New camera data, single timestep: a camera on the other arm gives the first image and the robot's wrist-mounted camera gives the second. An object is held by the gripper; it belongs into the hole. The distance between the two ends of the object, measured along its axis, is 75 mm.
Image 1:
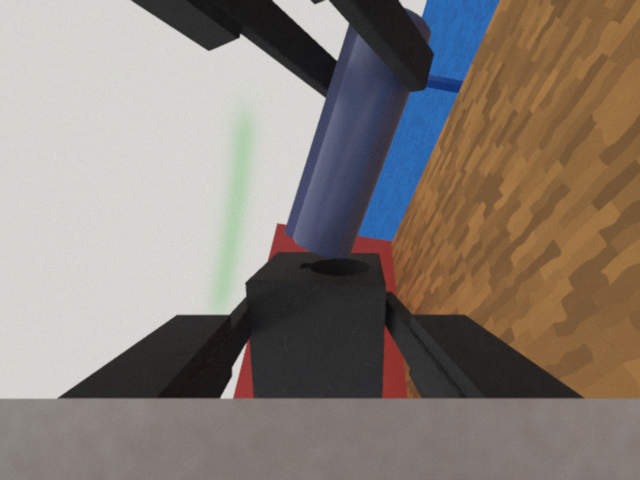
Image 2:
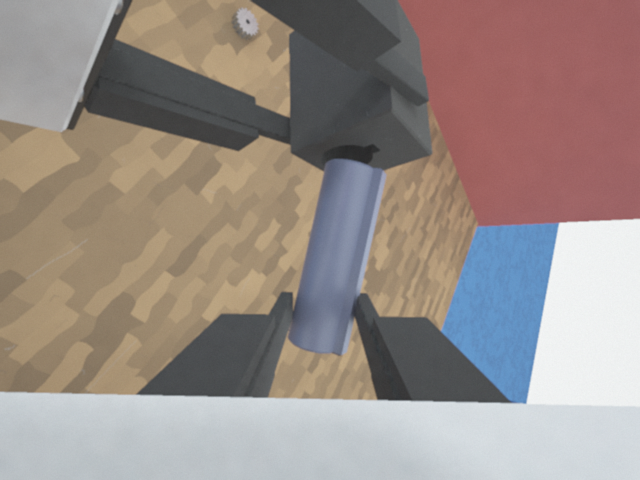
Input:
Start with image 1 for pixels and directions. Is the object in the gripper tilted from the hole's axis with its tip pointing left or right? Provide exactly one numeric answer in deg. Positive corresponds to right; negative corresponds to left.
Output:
-19
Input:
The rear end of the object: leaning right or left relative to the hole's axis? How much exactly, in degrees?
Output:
right, 19°
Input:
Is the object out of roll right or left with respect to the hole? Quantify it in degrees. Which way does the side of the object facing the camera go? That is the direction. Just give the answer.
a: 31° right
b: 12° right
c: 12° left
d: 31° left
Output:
c
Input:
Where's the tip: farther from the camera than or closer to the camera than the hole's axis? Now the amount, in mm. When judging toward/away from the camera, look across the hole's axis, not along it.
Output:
closer, 5.9 mm
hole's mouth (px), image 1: [339, 266]
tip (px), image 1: [320, 248]
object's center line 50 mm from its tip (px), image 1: [369, 106]
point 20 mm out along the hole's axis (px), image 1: [339, 214]
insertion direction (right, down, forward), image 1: [0.02, 0.97, 0.23]
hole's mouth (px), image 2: [346, 158]
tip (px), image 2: [351, 167]
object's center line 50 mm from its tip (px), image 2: [325, 285]
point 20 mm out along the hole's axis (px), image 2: [349, 201]
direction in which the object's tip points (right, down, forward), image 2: [0.22, -0.98, -0.01]
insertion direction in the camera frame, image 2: [-0.03, -0.98, 0.21]
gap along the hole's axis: 8.6 mm
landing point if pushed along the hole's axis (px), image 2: [350, 148]
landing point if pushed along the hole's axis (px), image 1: [321, 271]
